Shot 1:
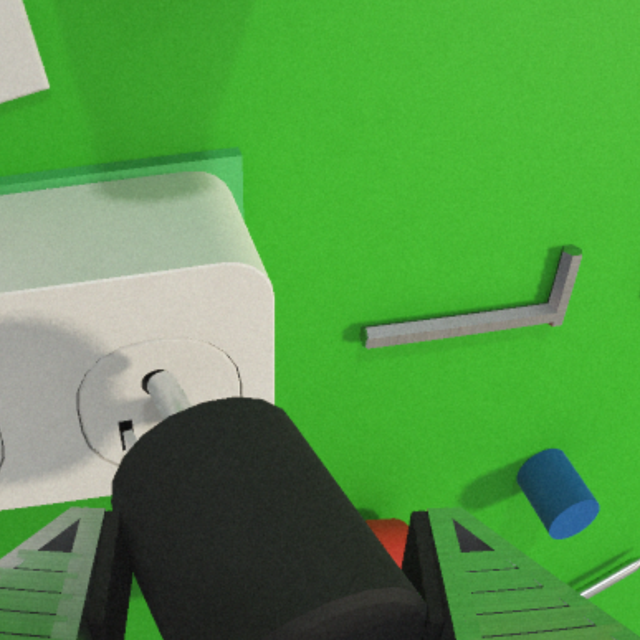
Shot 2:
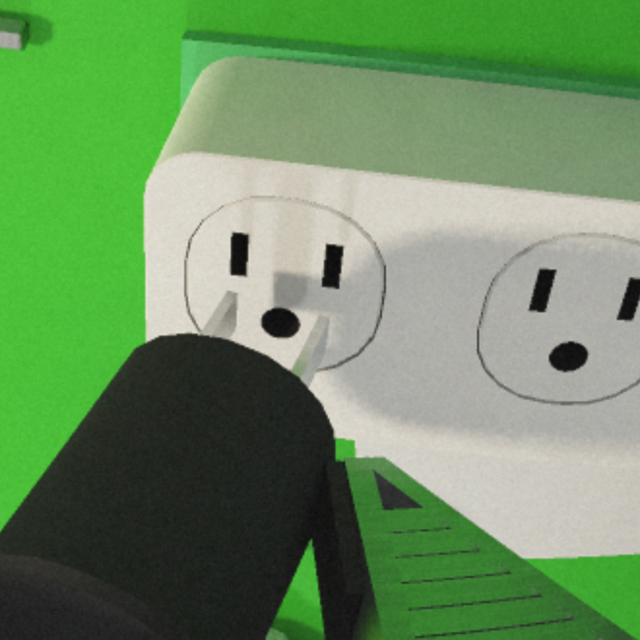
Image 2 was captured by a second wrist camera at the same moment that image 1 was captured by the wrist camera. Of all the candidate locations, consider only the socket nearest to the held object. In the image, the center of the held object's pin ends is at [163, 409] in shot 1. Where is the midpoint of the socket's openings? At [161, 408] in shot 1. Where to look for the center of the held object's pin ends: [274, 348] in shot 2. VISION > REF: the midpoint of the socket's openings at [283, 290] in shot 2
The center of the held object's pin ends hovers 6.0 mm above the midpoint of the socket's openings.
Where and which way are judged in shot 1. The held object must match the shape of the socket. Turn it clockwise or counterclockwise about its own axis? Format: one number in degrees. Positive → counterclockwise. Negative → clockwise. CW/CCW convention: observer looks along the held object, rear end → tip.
1
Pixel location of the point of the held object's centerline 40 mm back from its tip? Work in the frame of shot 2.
[149, 571]
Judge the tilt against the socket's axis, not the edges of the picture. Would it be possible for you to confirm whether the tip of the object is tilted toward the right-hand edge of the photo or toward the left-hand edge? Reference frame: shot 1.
It is tilted toward the left-hand edge.
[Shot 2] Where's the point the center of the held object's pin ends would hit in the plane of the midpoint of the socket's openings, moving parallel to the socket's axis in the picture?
[281, 321]
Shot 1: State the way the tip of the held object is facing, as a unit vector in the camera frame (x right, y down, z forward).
[-0.42, -0.45, 0.79]
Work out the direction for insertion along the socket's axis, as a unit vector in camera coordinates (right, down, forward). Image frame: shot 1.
[-0.24, -0.50, 0.83]
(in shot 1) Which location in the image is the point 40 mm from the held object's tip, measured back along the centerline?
[271, 601]
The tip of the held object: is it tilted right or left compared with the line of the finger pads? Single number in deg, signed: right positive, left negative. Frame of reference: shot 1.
-25
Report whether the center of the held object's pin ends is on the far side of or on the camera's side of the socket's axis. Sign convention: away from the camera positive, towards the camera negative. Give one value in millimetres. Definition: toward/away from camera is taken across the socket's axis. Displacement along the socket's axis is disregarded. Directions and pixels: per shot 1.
-5.5
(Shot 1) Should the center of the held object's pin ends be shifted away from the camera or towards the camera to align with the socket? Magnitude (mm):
away, 5.5 mm
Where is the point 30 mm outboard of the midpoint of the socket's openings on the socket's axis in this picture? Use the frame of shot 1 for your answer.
[193, 548]
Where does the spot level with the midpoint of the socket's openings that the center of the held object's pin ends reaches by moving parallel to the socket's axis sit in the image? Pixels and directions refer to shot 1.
[158, 384]
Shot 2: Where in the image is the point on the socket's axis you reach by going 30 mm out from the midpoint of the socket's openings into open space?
[245, 447]
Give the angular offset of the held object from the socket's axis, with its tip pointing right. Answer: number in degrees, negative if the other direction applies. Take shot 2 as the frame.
11
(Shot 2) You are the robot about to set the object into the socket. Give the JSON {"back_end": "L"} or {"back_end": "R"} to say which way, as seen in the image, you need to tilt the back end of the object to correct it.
{"back_end": "R"}
